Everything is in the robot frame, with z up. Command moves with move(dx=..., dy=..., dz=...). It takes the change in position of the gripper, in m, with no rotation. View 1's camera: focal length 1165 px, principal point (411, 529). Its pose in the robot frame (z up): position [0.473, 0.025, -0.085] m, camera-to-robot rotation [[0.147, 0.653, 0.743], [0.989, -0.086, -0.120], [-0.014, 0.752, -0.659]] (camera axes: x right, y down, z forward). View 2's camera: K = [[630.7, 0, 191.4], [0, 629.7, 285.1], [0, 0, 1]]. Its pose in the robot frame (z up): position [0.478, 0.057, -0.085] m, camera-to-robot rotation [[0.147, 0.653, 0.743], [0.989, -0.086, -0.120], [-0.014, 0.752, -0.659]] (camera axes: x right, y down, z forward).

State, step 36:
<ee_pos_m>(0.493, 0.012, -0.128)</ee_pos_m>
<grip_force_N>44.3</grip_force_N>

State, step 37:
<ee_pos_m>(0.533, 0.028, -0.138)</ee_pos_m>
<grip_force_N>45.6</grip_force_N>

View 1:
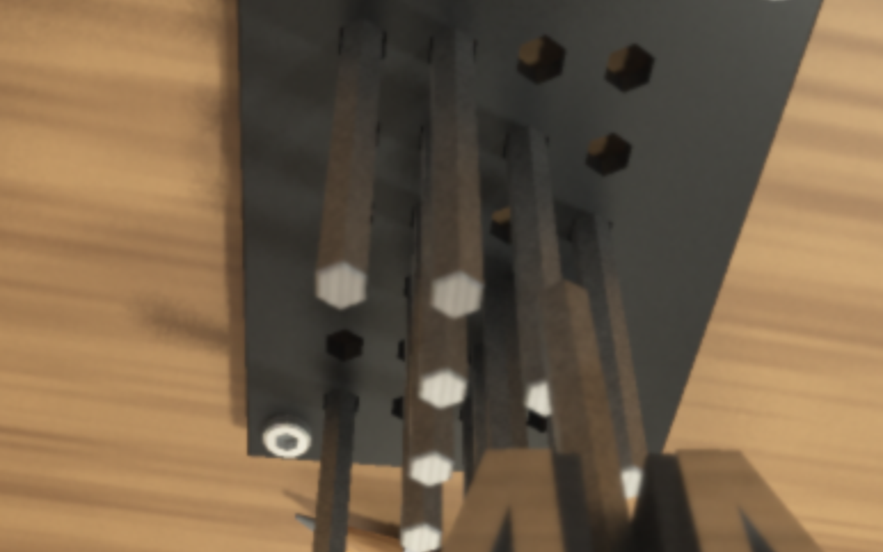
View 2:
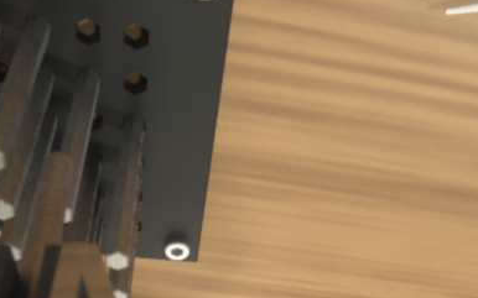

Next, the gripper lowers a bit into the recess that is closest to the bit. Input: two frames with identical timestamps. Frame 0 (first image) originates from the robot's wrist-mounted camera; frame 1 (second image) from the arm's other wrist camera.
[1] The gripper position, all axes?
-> (0.533, 0.028, -0.138)
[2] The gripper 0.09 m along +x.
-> move(dx=0.090, dy=0.000, dz=0.000)
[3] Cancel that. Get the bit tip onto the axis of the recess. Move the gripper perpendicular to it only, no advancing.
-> move(dx=-0.002, dy=0.001, dz=0.000)
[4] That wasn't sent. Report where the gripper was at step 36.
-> (0.493, 0.012, -0.128)
